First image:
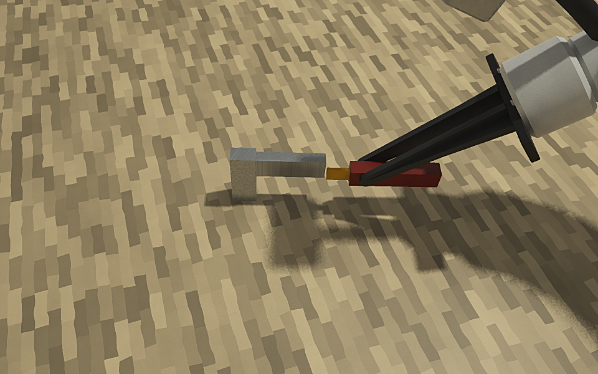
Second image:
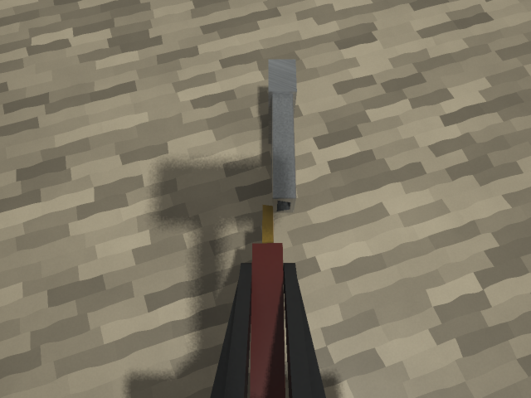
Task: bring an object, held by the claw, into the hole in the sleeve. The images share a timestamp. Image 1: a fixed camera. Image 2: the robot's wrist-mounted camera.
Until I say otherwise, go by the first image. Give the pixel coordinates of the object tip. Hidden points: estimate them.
(326, 172)
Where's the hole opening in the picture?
(325, 165)
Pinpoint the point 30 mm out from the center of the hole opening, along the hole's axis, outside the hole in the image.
(362, 166)
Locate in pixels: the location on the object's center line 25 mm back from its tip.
(357, 173)
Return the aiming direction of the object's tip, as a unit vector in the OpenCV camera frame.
[-1.00, -0.02, -0.04]
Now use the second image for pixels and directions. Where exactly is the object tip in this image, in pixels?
(268, 209)
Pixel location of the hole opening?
(283, 206)
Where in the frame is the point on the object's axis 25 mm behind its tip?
(268, 263)
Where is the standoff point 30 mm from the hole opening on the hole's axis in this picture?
(284, 272)
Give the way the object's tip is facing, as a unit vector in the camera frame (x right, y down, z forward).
[0.00, -0.92, 0.39]
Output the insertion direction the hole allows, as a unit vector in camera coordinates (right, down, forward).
[0.00, -0.92, 0.38]
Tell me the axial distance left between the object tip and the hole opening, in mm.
1.1
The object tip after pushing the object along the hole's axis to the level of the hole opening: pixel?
(268, 206)
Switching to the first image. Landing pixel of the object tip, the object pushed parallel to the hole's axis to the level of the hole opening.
(325, 172)
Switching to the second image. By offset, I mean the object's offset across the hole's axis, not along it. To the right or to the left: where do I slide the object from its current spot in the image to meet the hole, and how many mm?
To the right, 7.1 mm
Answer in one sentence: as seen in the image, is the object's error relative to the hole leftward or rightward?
Its error is leftward.
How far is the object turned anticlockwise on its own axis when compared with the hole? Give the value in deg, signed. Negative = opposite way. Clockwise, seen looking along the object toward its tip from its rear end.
3
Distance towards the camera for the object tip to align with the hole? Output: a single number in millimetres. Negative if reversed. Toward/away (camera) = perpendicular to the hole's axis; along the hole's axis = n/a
0.7
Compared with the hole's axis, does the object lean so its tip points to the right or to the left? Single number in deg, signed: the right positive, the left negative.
0
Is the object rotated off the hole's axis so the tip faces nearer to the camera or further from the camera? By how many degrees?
0 degrees
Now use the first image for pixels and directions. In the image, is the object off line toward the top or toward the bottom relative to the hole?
Toward the bottom
